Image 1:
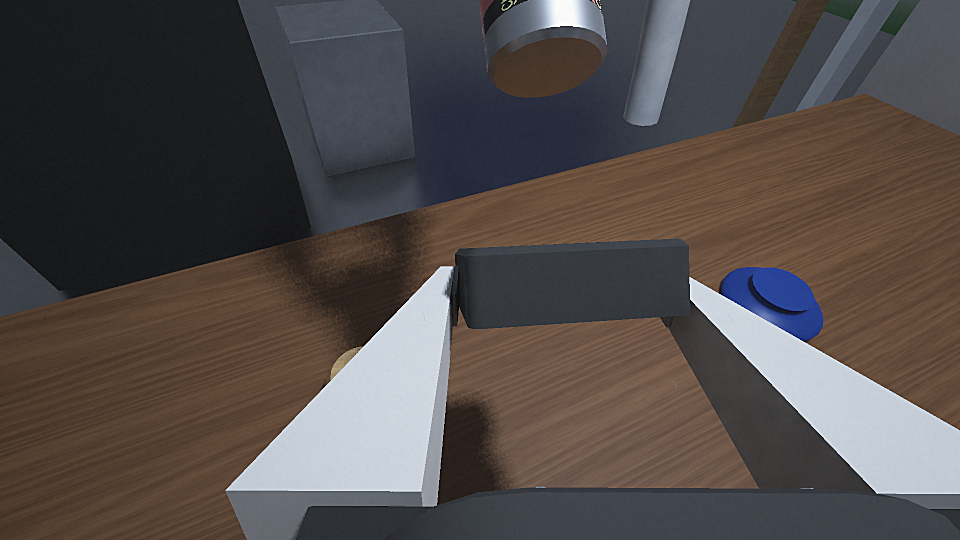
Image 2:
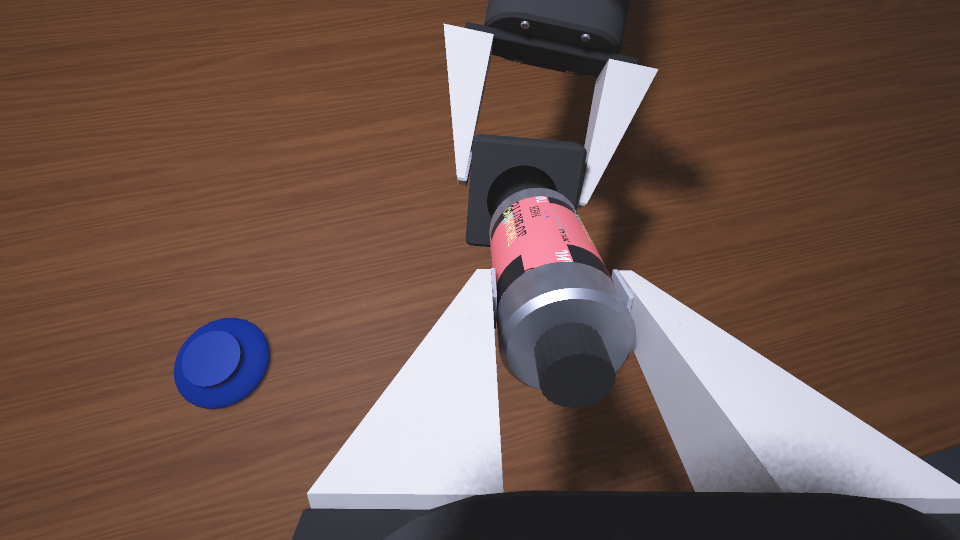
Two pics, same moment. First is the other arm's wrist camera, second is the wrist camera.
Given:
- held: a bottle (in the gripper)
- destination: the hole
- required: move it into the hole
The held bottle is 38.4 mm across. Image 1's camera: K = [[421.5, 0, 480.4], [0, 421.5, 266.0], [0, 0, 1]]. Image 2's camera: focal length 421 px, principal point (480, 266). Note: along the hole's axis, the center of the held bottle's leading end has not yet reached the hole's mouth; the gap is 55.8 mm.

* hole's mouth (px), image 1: (551, 244)
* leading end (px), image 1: (546, 71)
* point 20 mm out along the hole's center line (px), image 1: (549, 184)
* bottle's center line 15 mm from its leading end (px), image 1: (541, 27)
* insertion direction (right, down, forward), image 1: [0.05, 1.00, 0.05]
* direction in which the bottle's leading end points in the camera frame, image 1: [0.10, 0.99, -0.09]
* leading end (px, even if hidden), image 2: (533, 228)
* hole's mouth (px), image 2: (522, 201)
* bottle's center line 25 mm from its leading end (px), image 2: (542, 257)
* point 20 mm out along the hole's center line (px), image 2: (525, 211)
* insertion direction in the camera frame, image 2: [0.01, -0.39, 0.92]
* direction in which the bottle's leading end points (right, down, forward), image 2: [-0.02, -0.52, 0.86]
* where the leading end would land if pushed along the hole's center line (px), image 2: (523, 197)
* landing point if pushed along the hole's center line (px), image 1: (553, 244)

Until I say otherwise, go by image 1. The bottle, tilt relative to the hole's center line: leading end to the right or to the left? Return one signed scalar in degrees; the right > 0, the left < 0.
4

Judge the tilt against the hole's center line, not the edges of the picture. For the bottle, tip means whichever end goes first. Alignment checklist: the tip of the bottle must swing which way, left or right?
left

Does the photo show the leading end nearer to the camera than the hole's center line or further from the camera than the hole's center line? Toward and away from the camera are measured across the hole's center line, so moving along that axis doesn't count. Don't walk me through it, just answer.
nearer

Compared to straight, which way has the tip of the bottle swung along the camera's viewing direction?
Toward the camera

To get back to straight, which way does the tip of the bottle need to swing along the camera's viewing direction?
Away from the camera

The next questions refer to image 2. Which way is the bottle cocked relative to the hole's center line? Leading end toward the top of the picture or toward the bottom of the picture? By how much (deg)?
8° up

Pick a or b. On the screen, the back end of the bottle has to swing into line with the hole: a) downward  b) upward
b
